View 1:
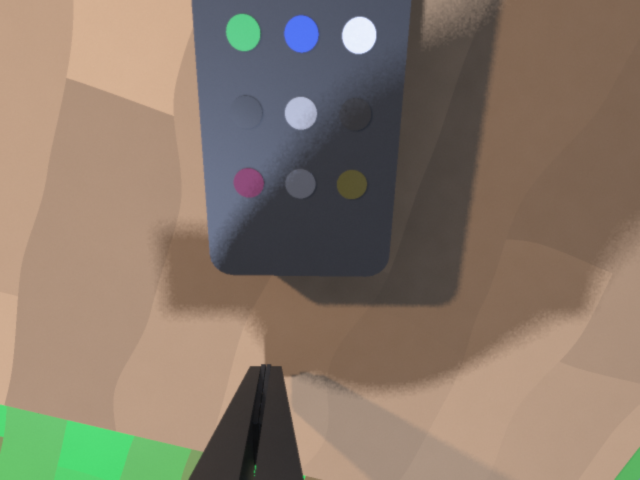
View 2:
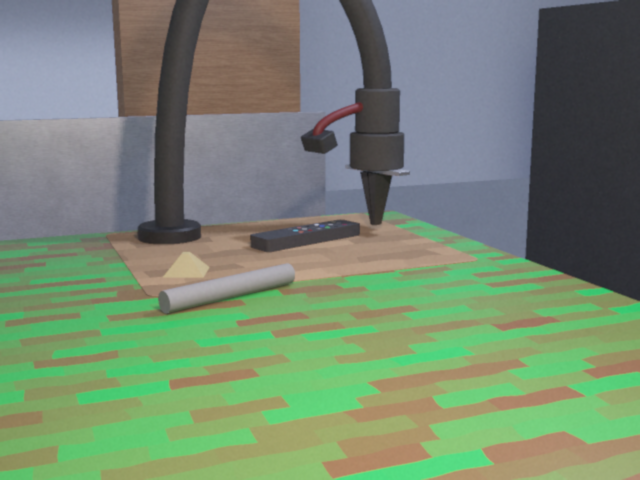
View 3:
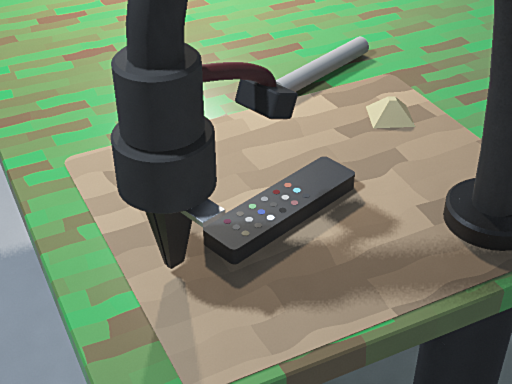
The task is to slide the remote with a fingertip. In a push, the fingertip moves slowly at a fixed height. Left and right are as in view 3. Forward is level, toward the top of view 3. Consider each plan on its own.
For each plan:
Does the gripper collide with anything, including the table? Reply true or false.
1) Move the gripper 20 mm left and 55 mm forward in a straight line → false
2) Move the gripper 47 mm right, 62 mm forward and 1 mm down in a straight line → true
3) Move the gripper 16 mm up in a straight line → false
